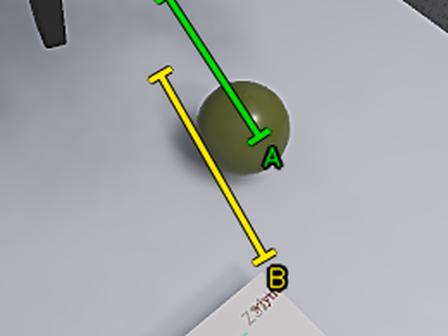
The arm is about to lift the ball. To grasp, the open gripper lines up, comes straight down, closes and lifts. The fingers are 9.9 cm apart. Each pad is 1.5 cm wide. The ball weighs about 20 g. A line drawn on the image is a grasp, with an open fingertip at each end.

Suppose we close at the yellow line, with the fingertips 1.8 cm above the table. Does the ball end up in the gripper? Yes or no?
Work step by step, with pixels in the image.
Open fingertips: (160, 74) and (264, 257)
Way in: clear.
The fingers overlap it by 1.8 cm from their tips.
They only catch its edge, so the first finger pushes it aside.
Answer: No
